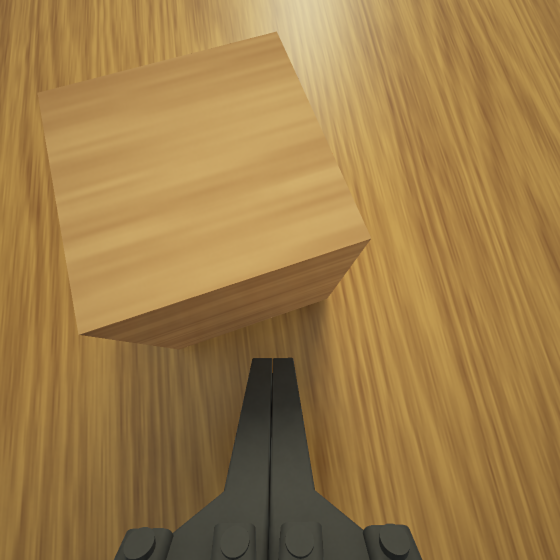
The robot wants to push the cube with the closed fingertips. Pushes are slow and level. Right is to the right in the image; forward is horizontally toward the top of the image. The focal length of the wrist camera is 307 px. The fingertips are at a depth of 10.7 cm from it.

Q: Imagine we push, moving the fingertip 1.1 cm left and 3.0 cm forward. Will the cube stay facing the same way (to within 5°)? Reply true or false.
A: true

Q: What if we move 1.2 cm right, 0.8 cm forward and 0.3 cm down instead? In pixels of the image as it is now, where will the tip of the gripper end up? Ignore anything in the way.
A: (305, 361)
